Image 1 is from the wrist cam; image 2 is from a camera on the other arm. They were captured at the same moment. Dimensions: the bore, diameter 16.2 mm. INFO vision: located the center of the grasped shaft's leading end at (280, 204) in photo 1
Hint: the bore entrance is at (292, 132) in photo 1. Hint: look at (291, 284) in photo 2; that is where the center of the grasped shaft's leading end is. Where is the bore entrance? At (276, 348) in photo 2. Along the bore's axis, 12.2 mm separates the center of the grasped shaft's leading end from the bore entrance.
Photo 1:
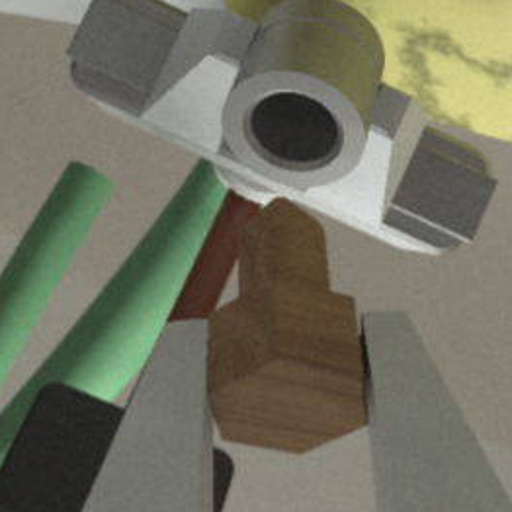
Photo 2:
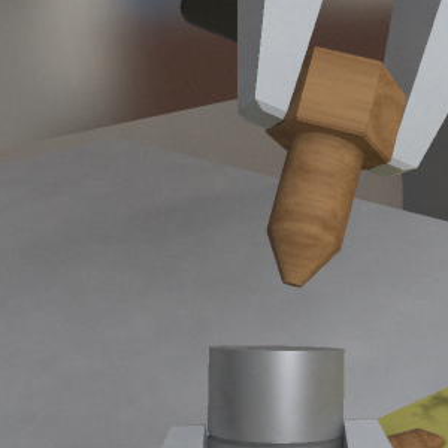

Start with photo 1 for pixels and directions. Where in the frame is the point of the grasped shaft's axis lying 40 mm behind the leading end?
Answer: (289, 399)

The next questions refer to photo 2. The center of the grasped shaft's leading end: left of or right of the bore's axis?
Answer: right

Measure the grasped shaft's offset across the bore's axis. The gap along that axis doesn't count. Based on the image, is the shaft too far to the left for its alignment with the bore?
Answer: No

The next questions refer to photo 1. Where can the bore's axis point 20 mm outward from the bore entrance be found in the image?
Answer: (266, 208)

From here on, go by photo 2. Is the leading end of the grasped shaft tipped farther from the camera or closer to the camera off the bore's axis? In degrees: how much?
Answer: closer, 6°

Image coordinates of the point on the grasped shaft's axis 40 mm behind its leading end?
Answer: (342, 88)

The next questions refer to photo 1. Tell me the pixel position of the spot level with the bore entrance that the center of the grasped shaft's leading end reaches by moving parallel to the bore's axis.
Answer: (294, 159)

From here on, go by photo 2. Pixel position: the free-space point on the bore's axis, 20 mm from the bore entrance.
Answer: (278, 246)

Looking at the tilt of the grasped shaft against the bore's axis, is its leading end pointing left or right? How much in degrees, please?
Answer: left, 14°

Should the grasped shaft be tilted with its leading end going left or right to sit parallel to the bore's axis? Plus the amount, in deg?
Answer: right, 14°

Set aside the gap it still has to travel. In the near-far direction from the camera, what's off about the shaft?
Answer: It's too near the camera.

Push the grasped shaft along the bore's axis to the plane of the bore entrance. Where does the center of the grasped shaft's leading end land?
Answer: (290, 349)

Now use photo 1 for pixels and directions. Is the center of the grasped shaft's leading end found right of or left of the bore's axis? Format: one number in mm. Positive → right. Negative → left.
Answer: +1.9
